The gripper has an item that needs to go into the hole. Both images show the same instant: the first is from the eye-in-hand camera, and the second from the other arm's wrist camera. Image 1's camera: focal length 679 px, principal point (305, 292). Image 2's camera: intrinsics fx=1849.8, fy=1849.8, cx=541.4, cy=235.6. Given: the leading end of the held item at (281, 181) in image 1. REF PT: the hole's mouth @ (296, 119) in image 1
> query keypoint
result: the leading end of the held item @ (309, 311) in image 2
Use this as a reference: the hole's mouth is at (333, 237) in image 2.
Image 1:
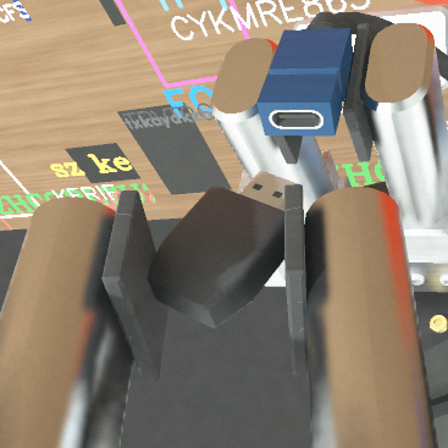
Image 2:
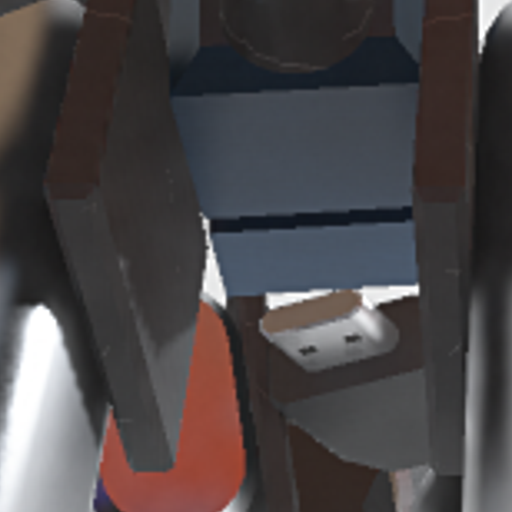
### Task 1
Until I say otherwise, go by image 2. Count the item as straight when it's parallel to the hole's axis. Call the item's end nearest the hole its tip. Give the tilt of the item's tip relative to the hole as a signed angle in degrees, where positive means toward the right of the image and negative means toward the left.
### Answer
-21°

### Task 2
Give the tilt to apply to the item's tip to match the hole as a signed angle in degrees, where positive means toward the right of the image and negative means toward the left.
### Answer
+21°

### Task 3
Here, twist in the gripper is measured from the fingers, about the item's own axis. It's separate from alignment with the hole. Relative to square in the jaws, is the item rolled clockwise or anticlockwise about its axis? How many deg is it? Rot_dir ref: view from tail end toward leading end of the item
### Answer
anticlockwise, 8 degrees

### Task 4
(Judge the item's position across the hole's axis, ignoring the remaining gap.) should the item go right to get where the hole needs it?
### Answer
yes

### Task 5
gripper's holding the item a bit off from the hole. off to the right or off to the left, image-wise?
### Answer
to the left

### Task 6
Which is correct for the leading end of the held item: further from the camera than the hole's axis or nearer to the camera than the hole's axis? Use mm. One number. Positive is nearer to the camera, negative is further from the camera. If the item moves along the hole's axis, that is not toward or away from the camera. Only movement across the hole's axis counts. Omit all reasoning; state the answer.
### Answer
-6.1

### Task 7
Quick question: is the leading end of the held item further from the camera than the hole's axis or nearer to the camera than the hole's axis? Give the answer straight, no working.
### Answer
further

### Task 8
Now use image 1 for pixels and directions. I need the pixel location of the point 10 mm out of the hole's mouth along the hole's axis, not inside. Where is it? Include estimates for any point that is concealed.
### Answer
(284, 157)

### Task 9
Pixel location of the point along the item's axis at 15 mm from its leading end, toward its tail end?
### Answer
(222, 251)

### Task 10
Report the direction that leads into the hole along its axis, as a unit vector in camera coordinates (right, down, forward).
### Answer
[0.19, -0.79, 0.58]

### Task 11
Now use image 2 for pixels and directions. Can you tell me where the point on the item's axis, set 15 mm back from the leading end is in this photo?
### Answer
(394, 387)

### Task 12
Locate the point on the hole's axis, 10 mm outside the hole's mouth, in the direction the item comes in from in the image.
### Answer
(345, 308)

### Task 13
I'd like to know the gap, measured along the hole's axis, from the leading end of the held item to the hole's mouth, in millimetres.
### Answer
21.8 mm

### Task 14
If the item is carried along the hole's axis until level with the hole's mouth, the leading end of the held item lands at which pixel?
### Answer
(279, 159)

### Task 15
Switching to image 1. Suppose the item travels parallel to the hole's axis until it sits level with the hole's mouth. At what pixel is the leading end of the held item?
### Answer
(309, 91)

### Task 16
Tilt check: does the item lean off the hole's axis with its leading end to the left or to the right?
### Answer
right
